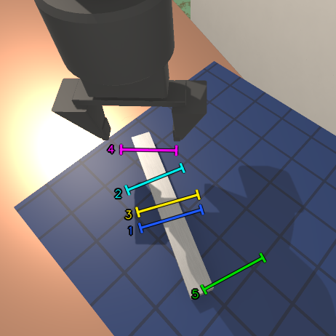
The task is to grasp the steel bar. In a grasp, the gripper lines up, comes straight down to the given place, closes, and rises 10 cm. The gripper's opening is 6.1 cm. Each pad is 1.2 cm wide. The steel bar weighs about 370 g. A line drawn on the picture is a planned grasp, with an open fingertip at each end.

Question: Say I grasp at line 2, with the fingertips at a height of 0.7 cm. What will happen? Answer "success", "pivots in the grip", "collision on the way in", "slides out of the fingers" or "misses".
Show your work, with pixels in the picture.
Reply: Open fingertips: (127, 190) and (182, 167)
Way in: clear.
The fingers overlap it by 0.6 cm from their tips.
Width at the pads: 2.0 cm
Once gripped, the pads press on it head-on.
Weight: about 370 g
Center of mass: (167, 204), 3.1 cm horizontally from the middle of where it's gripped
The pads can hold that.
Answer: success
